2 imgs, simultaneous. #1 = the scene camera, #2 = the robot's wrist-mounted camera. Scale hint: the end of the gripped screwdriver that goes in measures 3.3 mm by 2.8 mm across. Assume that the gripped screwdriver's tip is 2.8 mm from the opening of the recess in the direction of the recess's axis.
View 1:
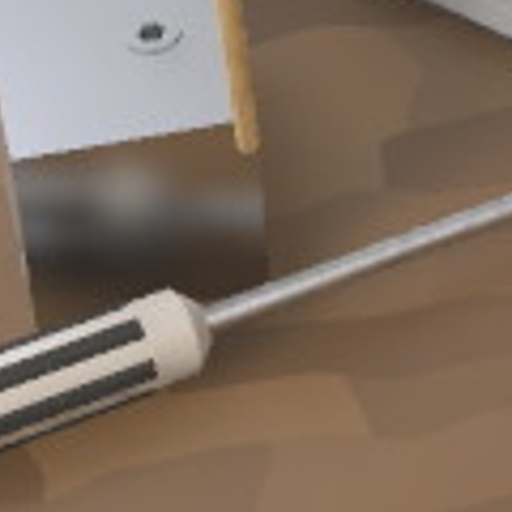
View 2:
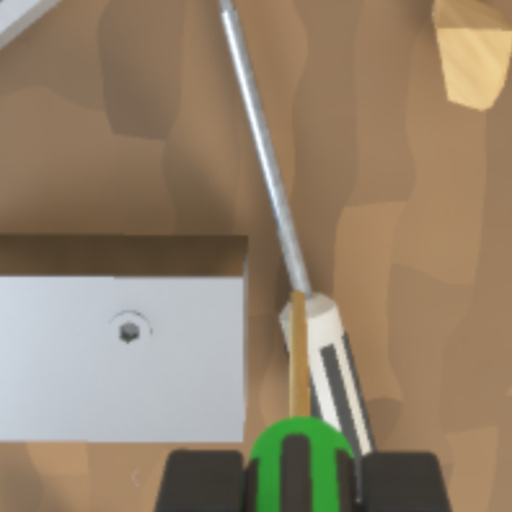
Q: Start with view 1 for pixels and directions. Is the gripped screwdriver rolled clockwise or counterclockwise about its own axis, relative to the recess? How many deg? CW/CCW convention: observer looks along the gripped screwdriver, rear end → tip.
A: Can't tell exactly from this view: somewhere between 32° clockwise and 7° counterclockwise. I'd look again from closer, or from another side.

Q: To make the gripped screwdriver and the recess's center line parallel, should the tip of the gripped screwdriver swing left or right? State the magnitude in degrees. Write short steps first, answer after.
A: Tip at (248, 146)
20 mm back along its center line: (232, 35)
If it were straight, that would be at (237, 33)
The difference has a component of 5.0 px left
At about 7.34 px/mm, that's 5.0 / 7.34 = 0.7 mm
Its rear end leans asin(0.7 / 20) = 2° that way, so its tip points right
Answer: left, 2°

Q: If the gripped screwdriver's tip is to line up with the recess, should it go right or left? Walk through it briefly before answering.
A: Tip at (248, 146), recess at (151, 31)
Gap along the axis ≈ 2.8 mm
Pushed straight in, it lands at (250, 161)
Its miss has a component of 84.4 px right
Scale that way ≈ 6.99 px/mm
Offset = 84.4 / 6.99 = 12.1 mm
Answer: left

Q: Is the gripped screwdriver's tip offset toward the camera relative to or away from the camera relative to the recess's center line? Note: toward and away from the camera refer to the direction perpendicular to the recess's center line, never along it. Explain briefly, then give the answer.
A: View 1: tip at (248, 146), recess at (151, 31)
View 2: tip at (297, 296), recess at (129, 332)
Let g be the gap along the axis, d the offset away from view 1's camera, and s the offset to the right in view 1
s ≈ 12.1 mm
In view 1 it looks -17.5 mm out along the axis: 0.79 g + 0.61 d - 0.01 s = -17.5
In view 2 it looks 28.2 mm across the axis (right is positive): -0.97 d - 0.25 s = 28.2
Solving: g = 2.9 mm, d = -32.2 mm
Answer: toward
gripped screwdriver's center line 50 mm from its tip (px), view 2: (299, 402)
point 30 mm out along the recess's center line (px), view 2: (108, 388)
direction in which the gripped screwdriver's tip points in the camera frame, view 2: [-0.02, -0.30, 0.95]
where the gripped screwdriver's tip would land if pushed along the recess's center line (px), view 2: (297, 292)

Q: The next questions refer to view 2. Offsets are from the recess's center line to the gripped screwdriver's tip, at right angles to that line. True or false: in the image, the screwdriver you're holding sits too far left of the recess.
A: False
